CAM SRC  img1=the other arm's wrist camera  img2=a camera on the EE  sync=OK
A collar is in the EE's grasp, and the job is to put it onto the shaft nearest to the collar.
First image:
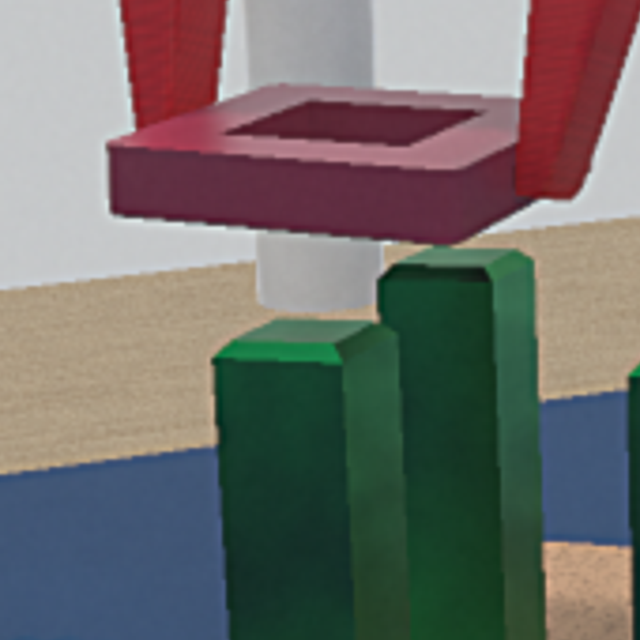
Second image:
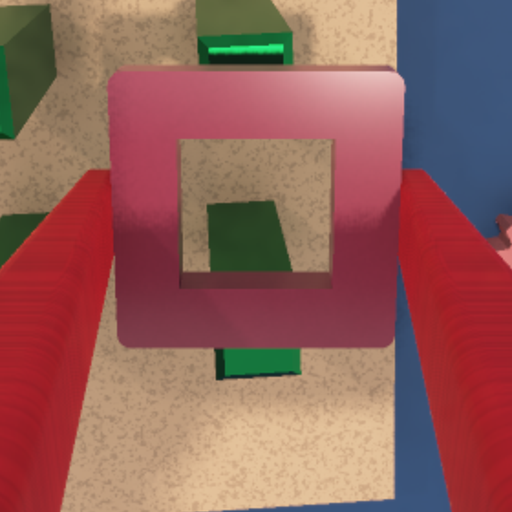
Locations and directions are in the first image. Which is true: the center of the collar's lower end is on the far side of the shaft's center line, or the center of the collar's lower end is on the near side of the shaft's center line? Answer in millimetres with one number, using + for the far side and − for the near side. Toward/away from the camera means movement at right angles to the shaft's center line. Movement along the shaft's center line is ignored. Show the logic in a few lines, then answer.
Leading end at [356, 192], shaft at [304, 330]
Gap along the axis ≈ 12.8 mm
Pushed straight on, it lands at [361, 302]
Its miss has a component of 25.1 px to the far side
Scale that way ≈ 1.69 px/mm
Offset = 25.1 / 1.69 = 14.9 mm
Answer: 14.9

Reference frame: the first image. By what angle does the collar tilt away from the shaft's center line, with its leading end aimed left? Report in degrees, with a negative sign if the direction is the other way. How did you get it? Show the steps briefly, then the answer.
Leading end at [356, 192]
10 mm back along its center line: [355, 106]
If it were straight, that would be at [352, 106]
The difference has a component of 3.1 px right
At about 8.79 px/mm, that's 3.1 / 8.79 = 0.4 mm
Its tail end leans asin(0.4 / 10) = 2° that way, so its leading end points left
Answer: 2

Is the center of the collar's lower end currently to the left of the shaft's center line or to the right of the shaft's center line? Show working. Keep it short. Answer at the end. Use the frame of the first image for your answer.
Leading end at [356, 192], shaft at [304, 330]
Gap along the axis ≈ 12.8 mm
Pushed straight on, it lands at [361, 302]
Its miss has a component of 58.3 px right
Scale that way ≈ 8.84 px/mm
Offset = 58.3 / 8.84 = 6.6 mm
Answer: right

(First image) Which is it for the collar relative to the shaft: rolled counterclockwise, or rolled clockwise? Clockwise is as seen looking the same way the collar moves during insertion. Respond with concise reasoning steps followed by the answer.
Across its leading end, its midline runs from [193, 179] to [531, 206]
Matched to the shaft, that would run from [190, 180] to [534, 205]
So it's rolled about 2° clockwise
Answer: clockwise

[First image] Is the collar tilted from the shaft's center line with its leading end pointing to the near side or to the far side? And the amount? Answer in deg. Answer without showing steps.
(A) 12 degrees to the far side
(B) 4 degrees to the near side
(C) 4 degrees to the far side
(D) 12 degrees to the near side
C

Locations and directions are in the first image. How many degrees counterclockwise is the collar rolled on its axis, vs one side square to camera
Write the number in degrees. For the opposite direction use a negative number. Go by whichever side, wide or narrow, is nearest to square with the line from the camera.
-25

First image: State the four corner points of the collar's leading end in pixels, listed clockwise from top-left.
[101, 216], [275, 147], [597, 170], [455, 248]

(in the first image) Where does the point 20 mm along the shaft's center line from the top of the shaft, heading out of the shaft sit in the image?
[295, 150]

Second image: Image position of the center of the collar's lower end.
[256, 201]

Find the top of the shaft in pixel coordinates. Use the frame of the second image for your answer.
[247, 83]

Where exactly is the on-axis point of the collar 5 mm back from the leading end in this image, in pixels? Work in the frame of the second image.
[256, 209]

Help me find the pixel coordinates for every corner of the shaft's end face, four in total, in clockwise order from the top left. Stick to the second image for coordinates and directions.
[208, 48], [283, 44], [285, 118], [212, 121]

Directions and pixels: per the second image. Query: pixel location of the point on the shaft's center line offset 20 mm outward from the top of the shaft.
[254, 109]

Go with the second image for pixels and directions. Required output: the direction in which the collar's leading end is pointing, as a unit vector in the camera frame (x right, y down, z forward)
[0.00, -0.27, 0.96]

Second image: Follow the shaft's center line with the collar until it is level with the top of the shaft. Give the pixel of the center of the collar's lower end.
[251, 178]

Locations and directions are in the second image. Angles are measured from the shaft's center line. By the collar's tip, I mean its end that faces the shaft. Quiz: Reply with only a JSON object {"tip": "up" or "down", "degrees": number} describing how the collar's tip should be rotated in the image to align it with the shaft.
{"tip": "up", "degrees": 3}

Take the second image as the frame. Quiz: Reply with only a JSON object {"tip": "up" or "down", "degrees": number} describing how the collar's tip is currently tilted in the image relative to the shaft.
{"tip": "down", "degrees": 3}
